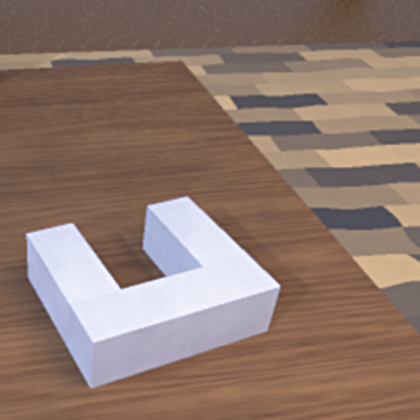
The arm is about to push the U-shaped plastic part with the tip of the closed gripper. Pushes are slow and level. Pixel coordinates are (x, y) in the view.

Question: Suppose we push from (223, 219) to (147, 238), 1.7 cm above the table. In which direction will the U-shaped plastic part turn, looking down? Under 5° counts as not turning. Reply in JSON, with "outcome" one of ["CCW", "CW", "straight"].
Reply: {"outcome": "CCW"}
